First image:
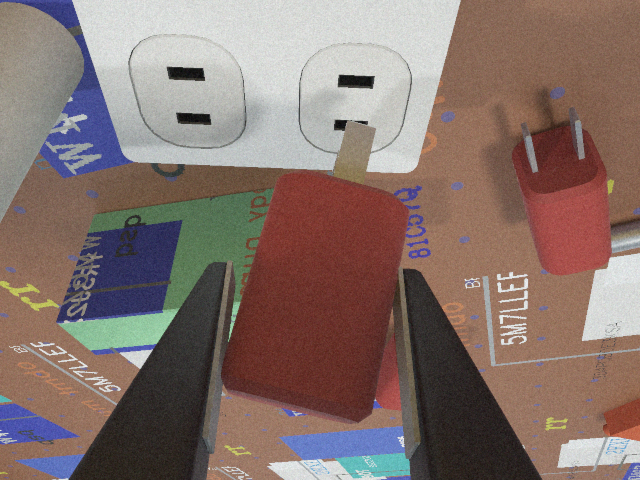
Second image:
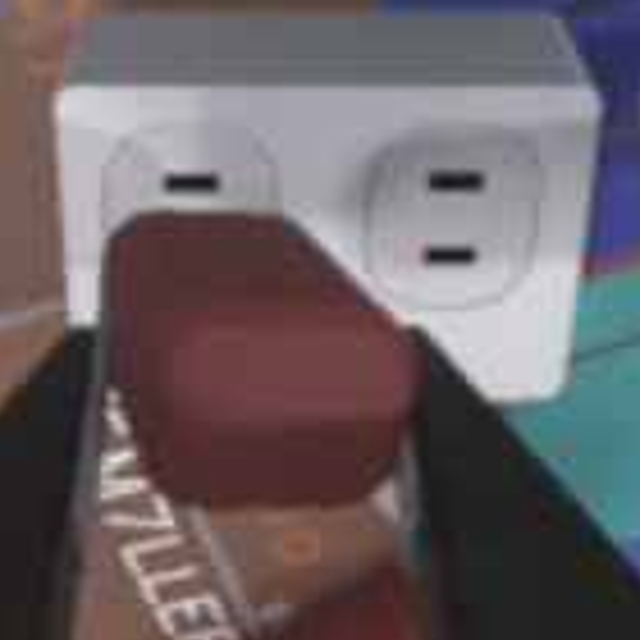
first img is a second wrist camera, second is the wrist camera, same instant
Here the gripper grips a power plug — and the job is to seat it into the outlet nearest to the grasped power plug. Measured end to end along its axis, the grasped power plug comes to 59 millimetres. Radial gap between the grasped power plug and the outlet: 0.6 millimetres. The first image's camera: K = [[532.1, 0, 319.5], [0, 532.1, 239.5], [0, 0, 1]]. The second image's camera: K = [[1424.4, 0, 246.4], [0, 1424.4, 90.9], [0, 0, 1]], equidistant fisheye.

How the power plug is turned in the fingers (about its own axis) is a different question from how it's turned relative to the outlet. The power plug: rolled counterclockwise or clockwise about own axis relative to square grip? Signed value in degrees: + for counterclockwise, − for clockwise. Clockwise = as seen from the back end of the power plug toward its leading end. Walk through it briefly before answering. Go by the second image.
Across its leading end, its midline runs from (163, 260) to (208, 261)
Square in the fingers, that would run from (163, 262) to (208, 260)
So it's rolled about 5° clockwise
Answer: -5

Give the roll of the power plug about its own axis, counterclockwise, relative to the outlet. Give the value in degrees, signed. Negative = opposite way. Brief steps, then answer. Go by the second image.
Across its leading end, its midline runs from (163, 260) to (208, 261)
Matched to the outlet, that would run from (163, 263) to (208, 259)
So it's rolled about 7° clockwise
Answer: -7

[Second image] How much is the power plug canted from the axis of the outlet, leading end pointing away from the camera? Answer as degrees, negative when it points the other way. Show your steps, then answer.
Leading end at (185, 261)
50 mm back along its center line: (264, 386)
If it were straight, that would be at (169, 507)
The difference has a component of 107.1 px closer to the camera
At about 7.03 px/mm, that's 107.1 / 7.03 = 15.2 mm
Its back end leans asin(15.2 / 50) = 18° that way, so its leading end points farther from the camera
Answer: 18

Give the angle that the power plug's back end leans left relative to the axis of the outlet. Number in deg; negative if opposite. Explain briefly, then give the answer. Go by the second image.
Leading end at (185, 261)
50 mm back along its center line: (264, 386)
If it were straight, that would be at (169, 507)
The difference has a component of 85.4 px right
At about 9.32 px/mm, that's 85.4 / 9.32 = 9.2 mm
Its back end leans asin(9.2 / 50) = 11° that way, so its leading end points left
Answer: -11

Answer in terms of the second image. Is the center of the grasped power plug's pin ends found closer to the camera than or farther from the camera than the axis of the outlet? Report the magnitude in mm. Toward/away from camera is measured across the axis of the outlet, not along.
0.6 mm closer

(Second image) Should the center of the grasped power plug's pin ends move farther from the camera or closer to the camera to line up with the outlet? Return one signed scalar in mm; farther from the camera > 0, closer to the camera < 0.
0.6
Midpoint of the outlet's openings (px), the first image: (353, 104)
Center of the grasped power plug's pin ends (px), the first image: (356, 140)
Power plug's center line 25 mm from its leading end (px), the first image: (331, 241)
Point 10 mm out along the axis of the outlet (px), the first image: (354, 132)
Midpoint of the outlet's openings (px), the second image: (191, 220)
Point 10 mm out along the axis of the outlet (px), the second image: (188, 257)
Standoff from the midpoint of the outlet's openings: 11.8 mm
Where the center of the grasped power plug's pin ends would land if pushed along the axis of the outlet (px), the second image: (188, 217)
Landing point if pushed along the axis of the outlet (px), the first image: (354, 106)
